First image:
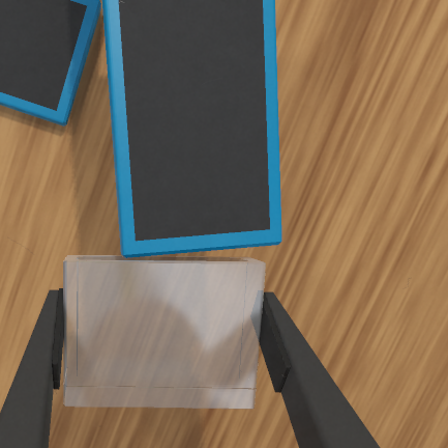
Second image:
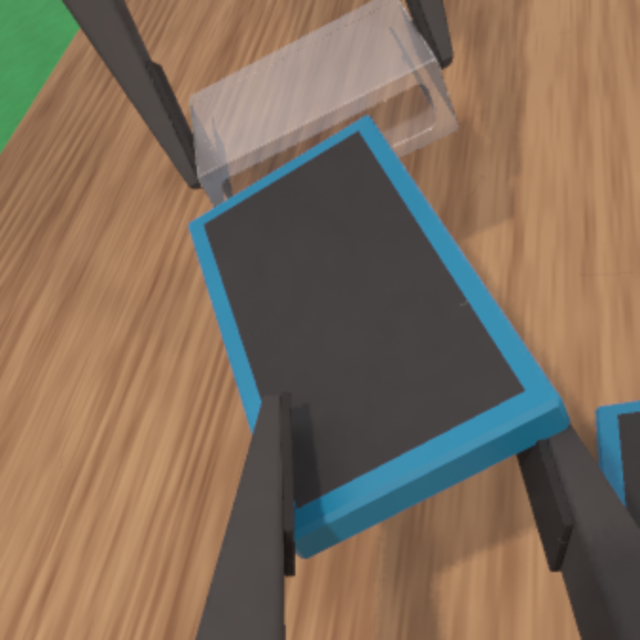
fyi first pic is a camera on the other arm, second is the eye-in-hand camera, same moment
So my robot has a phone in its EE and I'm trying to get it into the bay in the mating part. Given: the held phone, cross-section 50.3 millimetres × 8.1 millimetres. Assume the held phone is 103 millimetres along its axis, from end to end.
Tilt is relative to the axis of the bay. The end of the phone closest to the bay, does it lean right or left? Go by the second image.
It leans left.

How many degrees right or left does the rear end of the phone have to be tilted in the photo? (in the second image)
6° left.

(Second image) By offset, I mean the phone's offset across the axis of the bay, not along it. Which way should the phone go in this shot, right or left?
It should go right.

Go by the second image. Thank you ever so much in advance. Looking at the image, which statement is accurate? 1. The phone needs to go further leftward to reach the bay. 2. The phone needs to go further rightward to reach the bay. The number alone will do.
2

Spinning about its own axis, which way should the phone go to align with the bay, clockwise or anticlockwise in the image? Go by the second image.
It should go clockwise.

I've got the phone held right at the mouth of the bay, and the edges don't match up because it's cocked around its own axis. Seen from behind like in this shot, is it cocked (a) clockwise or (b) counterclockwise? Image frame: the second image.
b

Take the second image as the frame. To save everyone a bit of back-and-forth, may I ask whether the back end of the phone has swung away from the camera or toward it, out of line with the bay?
Away

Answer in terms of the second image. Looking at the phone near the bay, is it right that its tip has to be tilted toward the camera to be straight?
No

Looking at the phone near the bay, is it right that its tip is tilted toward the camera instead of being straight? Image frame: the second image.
Yes

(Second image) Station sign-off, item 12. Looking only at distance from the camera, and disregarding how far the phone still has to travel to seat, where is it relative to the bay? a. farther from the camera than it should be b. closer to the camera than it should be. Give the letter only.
a

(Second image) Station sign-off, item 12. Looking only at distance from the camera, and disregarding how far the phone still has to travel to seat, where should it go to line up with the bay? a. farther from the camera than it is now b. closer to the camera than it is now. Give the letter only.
b

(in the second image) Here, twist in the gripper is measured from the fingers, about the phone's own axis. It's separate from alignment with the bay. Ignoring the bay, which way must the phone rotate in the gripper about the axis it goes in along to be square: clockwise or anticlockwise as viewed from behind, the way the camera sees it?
clockwise

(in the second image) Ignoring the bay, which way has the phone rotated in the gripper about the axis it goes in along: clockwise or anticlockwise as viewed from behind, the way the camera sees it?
anticlockwise
